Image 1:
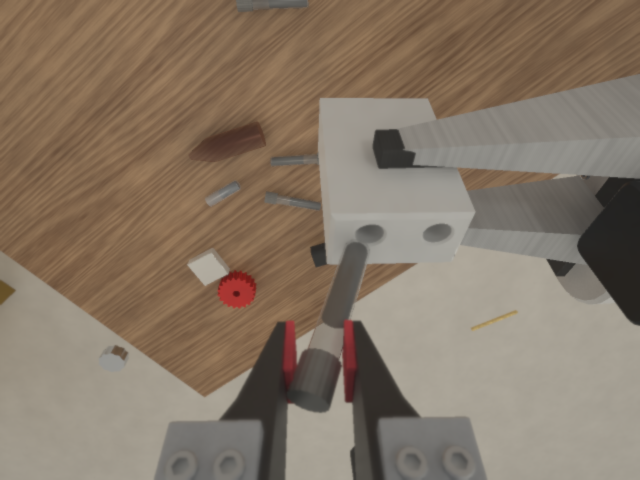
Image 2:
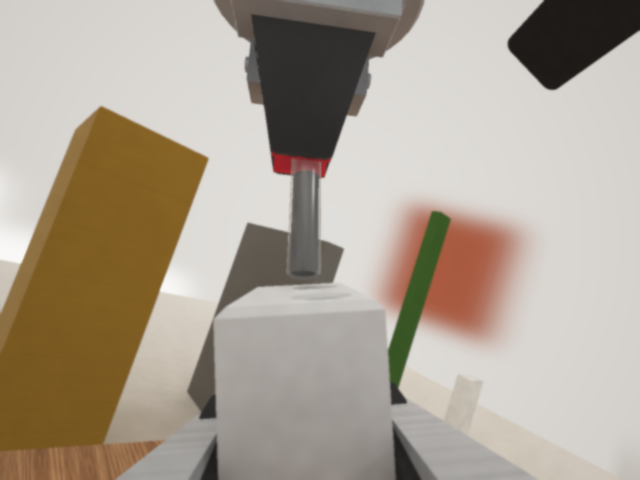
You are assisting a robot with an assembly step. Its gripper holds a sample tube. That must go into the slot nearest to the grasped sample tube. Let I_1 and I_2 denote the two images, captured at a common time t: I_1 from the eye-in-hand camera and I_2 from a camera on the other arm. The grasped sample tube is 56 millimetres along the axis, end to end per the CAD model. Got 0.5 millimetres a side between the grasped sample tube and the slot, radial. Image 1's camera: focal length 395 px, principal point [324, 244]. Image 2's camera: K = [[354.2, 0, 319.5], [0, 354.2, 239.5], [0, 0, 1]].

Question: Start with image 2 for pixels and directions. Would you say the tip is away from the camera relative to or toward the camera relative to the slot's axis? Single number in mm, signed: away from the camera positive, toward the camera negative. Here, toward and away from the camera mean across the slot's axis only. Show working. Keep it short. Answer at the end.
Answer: Image 2: tip at [303, 275], slot at [315, 287]
Image 1: tip at [357, 247], slot at [369, 236]
Let g be the gap along the axis, d the offset away from image 2's camera, and s the offset to the right in image 2
s ≈ -2.9 mm
In image 2 it looks 3.2 mm out along the axis: 1.0 g + 0.07 d = 3.2
In image 1 it looks -4.7 mm across the axis (right is positive): -0.96 d + 0.27 s = -4.7
Solving: g = 2.9 mm, d = 4.1 mm
=> 4.1

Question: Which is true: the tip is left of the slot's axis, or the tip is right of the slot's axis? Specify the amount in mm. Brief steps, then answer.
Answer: Tip at [303, 275], slot at [315, 287]
Gap along the axis ≈ 2.9 mm
Pushed straight in, it lands at [304, 286]
Its miss has a component of 11.0 px left
Scale that way ≈ 3.84 px/mm
Offset = 11.0 / 3.84 = 2.9 mm
=> 2.9 mm left

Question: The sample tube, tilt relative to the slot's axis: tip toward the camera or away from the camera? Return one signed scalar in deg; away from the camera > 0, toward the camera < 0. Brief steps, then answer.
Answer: If it were straight, the sample tube would be seen about 88° from end-on
It's seen about 108° from end-on
Its back end leans 108 - 88 = 20° away from the camera, so its tip points toward the camera
=> -20
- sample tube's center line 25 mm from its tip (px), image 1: [339, 305]
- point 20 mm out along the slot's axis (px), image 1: [378, 284]
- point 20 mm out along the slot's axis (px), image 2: [311, 209]
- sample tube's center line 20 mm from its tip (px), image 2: [305, 209]
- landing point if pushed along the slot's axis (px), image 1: [356, 241]
